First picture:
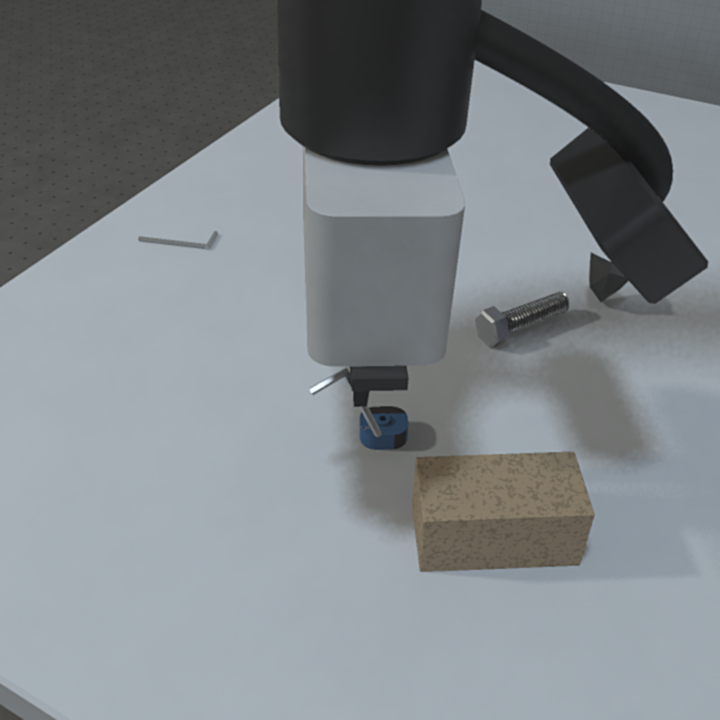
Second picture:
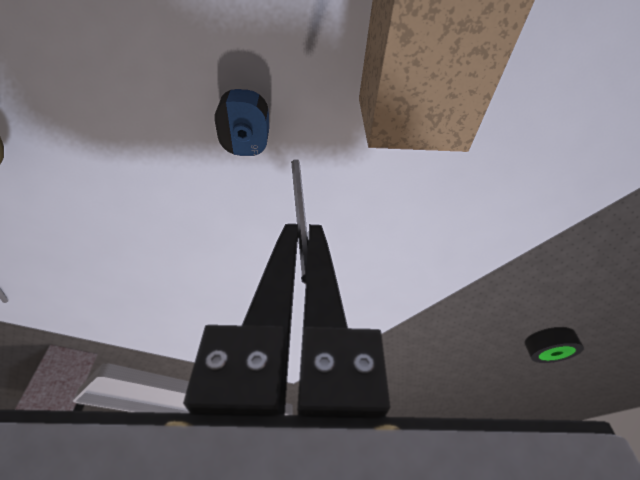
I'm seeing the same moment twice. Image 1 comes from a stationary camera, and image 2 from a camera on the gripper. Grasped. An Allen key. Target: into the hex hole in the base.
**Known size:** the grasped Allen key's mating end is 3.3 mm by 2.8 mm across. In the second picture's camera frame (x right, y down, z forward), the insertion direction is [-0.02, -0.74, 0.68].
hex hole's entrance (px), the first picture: x=383, y=418
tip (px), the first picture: x=378, y=434
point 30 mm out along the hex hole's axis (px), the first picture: x=384, y=370
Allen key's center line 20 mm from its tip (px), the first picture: x=364, y=408
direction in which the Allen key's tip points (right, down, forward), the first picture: [0.32, 0.62, 0.72]
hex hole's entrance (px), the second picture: x=242, y=134
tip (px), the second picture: x=295, y=161
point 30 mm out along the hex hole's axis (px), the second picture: x=228, y=185
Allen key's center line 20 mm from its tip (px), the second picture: x=300, y=209
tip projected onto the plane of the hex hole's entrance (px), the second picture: x=296, y=144
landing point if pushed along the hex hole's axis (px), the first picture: x=378, y=450
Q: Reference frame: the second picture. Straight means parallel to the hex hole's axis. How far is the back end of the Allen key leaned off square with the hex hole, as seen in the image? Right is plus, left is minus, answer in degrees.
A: 10.0°
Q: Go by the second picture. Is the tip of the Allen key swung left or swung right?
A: It's swung left.
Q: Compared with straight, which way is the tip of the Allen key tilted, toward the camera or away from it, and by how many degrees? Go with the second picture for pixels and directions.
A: Toward the camera, 17.4°
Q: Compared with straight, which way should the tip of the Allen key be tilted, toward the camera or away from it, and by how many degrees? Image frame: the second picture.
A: Away from the camera, 17.4°
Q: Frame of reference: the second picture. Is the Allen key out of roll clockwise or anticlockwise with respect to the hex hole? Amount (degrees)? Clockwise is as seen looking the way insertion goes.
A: Unclear from this view: somewhere between 4.0° clockwise and 28.0° anticlockwise. I'd look again from closer, or from another side.
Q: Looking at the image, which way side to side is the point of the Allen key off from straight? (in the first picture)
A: Right
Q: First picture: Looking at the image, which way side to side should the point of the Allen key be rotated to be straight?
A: Left
